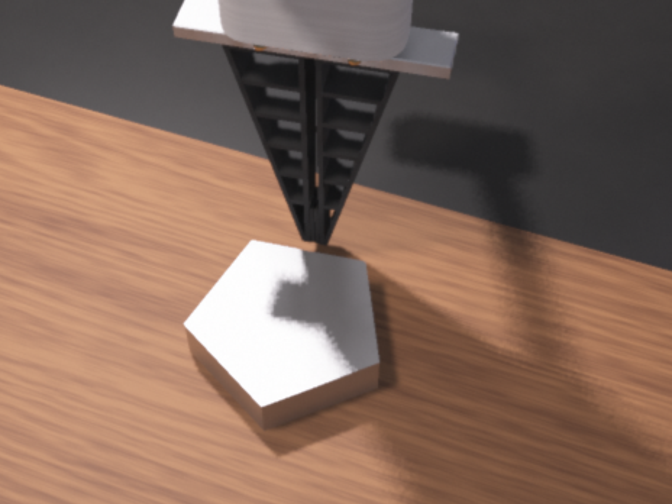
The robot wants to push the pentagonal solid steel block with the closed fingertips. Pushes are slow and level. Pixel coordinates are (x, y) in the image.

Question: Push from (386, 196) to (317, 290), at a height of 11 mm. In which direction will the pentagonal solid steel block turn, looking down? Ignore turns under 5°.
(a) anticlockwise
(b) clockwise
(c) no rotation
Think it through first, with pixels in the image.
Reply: In the image, it goes mostly down.
The center of mass is at (289, 330).
The push's line passes through the center of mass.
Pushing down, through the center of mass, slides it with almost no turn.
Answer: c
